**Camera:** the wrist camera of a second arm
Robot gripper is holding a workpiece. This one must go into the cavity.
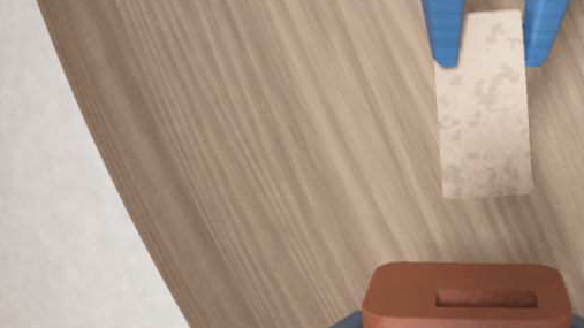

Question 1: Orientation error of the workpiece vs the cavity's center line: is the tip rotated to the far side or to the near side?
near side

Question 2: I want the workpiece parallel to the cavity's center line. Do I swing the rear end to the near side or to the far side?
near side

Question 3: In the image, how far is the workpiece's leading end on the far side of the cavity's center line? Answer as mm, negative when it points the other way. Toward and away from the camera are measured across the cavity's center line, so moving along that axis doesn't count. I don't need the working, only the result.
5.3

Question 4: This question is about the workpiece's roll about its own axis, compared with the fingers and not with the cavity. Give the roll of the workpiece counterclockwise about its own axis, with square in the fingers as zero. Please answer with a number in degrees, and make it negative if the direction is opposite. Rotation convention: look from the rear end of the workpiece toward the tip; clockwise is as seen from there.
-28.5

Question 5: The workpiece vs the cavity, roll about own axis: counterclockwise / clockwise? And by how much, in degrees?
clockwise, 6.6°

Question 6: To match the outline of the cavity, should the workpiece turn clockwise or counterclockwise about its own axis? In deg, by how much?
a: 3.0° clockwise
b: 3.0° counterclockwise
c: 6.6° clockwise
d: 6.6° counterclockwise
d

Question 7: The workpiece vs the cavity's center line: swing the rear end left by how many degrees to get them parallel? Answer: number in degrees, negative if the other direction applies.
-5.2

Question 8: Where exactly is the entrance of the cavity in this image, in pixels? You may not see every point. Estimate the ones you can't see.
[486, 298]

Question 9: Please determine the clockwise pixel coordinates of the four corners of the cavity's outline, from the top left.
[437, 289], [535, 290], [539, 308], [434, 306]

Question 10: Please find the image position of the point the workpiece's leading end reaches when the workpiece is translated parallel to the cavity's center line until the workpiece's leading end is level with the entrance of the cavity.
[486, 289]

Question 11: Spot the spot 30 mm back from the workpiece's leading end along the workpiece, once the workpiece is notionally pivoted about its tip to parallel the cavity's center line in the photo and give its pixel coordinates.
[492, 54]
